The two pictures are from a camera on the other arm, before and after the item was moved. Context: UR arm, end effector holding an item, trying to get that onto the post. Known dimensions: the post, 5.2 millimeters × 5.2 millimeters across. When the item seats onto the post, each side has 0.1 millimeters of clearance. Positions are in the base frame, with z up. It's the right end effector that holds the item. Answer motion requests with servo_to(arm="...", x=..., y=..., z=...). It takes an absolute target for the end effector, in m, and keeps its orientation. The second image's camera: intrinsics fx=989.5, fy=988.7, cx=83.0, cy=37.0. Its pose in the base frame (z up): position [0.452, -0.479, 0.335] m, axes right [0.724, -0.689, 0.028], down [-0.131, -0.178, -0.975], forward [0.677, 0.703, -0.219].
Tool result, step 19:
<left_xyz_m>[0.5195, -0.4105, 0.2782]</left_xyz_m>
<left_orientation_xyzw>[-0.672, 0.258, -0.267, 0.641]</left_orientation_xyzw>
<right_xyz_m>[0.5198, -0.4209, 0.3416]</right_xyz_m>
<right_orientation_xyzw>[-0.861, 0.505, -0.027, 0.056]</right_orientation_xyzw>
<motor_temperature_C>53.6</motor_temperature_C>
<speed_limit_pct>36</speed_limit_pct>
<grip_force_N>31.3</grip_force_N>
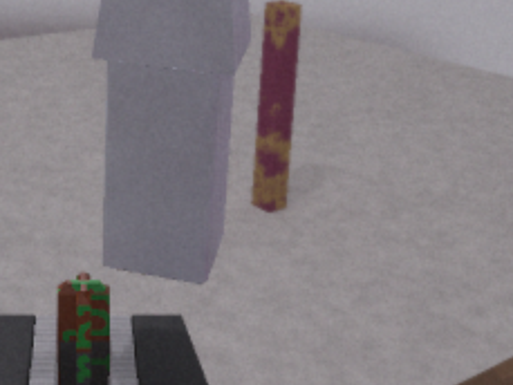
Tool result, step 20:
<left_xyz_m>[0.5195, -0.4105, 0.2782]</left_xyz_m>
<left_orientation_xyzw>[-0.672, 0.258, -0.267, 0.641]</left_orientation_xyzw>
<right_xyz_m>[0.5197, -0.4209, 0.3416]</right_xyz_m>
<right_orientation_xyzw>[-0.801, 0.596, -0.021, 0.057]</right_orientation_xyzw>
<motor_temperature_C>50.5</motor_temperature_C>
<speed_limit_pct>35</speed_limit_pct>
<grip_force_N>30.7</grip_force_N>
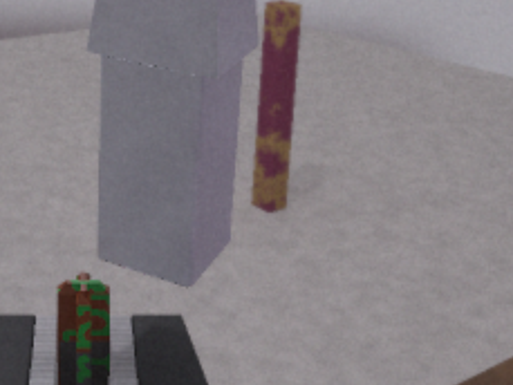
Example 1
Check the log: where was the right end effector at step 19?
[0.5198, -0.4209, 0.3416]

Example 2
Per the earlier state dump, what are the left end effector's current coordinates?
[0.5195, -0.4105, 0.2782]

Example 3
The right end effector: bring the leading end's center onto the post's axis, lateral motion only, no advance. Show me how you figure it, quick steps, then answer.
Now at [0.5197, -0.4209, 0.3416]
Move by [-0.0097, 0.0019, -0.0009]
x: 0.5197 - 0.0097 = 0.5100
y: -0.4209 + 0.0019 = -0.4190
z: 0.3416 - 0.0009 = 0.3407
Final answer: servo_to(arm="right", x=0.5100, y=-0.4190, z=0.3407)

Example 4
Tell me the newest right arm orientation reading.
[-0.801, 0.596, -0.021, 0.057]
